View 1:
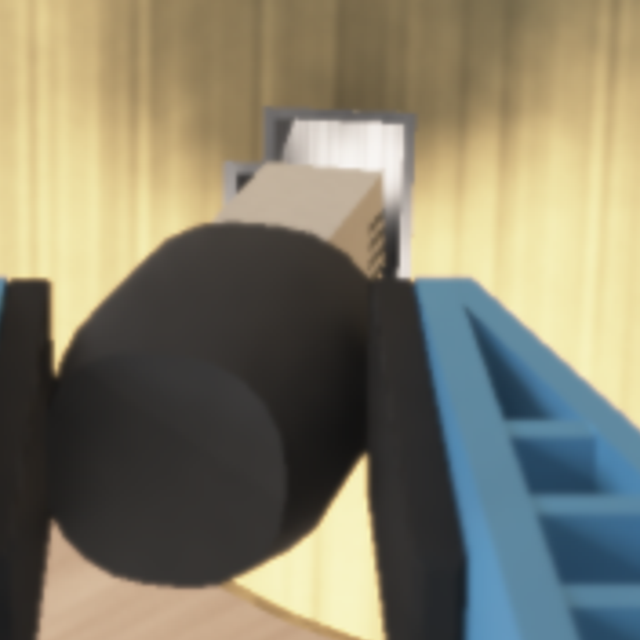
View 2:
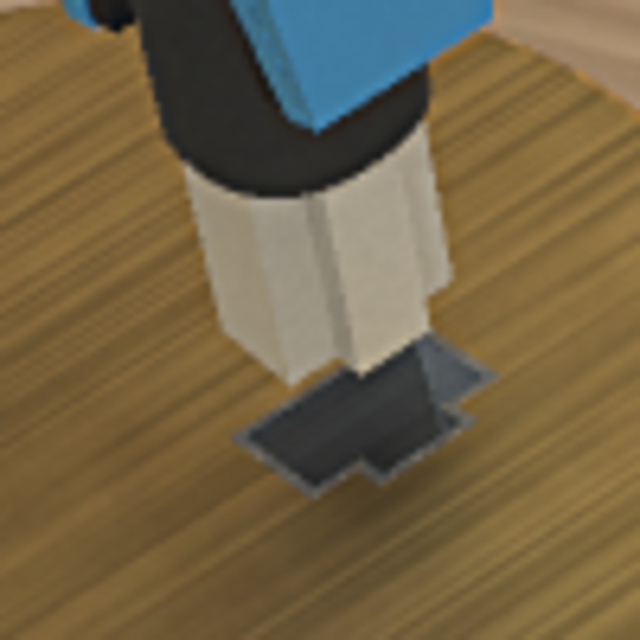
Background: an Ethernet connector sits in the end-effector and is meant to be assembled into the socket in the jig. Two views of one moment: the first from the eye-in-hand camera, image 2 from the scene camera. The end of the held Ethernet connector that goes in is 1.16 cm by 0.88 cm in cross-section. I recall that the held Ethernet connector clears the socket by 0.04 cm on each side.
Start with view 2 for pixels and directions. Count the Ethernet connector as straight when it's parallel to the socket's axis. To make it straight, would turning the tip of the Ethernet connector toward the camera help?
Yes
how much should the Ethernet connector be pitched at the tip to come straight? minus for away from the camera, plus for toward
+7°
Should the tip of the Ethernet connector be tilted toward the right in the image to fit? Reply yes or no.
yes
